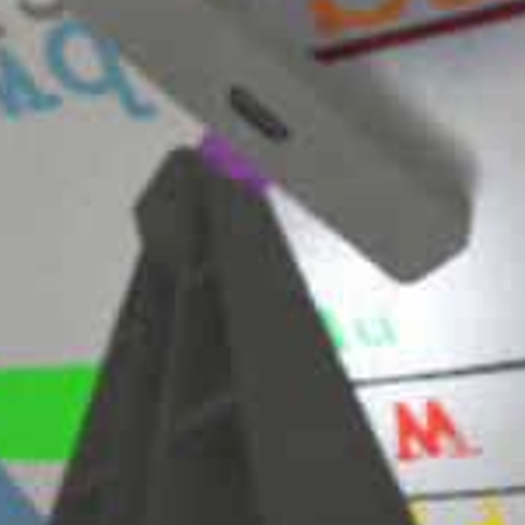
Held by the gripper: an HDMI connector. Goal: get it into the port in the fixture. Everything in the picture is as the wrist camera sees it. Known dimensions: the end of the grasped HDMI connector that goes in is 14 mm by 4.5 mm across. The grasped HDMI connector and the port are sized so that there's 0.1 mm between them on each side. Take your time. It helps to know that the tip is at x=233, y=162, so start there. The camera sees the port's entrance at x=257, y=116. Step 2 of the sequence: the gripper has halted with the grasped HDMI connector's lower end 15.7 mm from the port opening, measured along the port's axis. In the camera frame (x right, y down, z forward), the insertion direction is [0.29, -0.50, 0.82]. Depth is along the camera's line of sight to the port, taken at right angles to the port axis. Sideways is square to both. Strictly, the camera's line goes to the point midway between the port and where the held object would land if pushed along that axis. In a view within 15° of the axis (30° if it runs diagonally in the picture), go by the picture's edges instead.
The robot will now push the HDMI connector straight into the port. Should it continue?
Yes. It's lined up and straight, so push it straight in.
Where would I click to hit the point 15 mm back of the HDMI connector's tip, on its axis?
x=205, y=213
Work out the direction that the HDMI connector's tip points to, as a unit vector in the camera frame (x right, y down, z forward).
[0.29, -0.50, 0.82]
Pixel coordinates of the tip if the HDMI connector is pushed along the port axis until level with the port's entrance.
x=257, y=116
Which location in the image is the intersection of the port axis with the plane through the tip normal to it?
x=233, y=162
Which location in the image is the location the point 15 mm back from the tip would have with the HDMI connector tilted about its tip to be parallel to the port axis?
x=205, y=213
